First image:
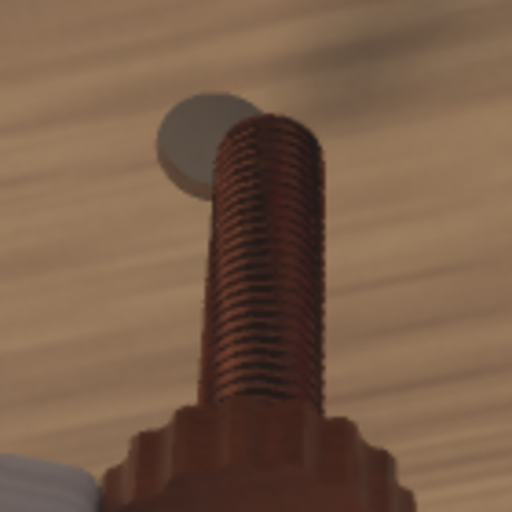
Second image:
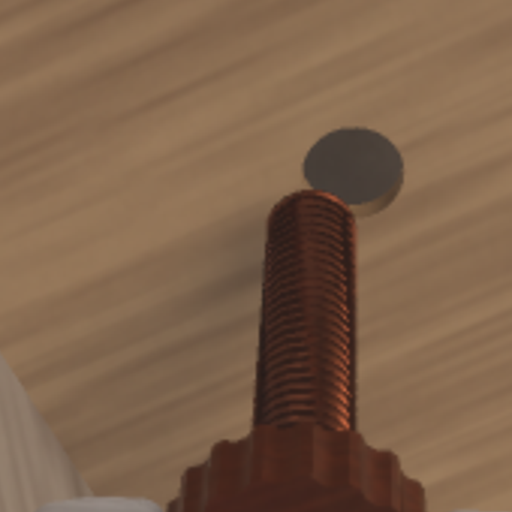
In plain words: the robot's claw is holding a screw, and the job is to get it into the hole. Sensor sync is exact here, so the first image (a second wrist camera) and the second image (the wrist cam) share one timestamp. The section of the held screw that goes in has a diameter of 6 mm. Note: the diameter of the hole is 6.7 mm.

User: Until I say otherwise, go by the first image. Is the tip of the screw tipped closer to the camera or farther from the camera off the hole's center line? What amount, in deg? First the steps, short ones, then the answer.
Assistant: Tip at (270, 160)
30 mm back along its center line: (257, 478)
If it were straight, that would be at (227, 473)
The difference has a component of 0.8 px farther from the camera
At about 18.56 px/mm, that's 0.8 / 18.56 = 0.0 mm
Its back end leans asin(0.0 / 30) = 0° that way
Answer: 0°

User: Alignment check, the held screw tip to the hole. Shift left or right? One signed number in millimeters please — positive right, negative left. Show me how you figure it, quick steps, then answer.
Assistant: Tip at (270, 160), hole at (217, 147)
Gap along the axis ≈ 3.8 mm
Pushed straight in, it lands at (274, 127)
Its miss has a component of 53.5 px right
Scale that way ≈ 18.48 px/mm
Offset = 53.5 / 18.48 = 2.9 mm
Answer: -2.9

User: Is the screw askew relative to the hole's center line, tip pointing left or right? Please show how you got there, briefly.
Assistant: Tip at (270, 160)
30 mm back along its center line: (257, 478)
If it were straight, that would be at (227, 473)
The difference has a component of 30.7 px right
At about 22.36 px/mm, that's 30.7 / 22.36 = 1.4 mm
Its back end leans asin(1.4 / 30) = 3° that way, so its tip points left
Answer: left

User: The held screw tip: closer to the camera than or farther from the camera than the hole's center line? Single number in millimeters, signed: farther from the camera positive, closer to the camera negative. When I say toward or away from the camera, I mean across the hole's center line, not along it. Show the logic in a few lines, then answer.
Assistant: The first image: tip at (270, 160), hole at (217, 147)
The second image: tip at (312, 227), hole at (353, 173)
Let g be the gap along the axis, d the offset away from the first image's camera, and s the offset to the right in the first image
s ≈ 2.9 mm
In the first image it looks 0.2 mm out along the axis: 0.47 g + 0.88 d - 0.02 s = 0.2
In the second image it looks 3.2 mm out along the axis: 0.46 g - 0.89 d - 0.03 s = 3.2
Solving: g = 3.8 mm, d = -1.7 mm
Answer: -1.7
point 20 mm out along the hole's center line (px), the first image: (185, 337)
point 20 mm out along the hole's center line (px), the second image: (367, 329)
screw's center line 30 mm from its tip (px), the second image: (301, 489)
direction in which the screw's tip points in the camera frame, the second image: [-0.02, -0.54, 0.84]
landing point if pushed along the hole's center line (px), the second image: (310, 200)
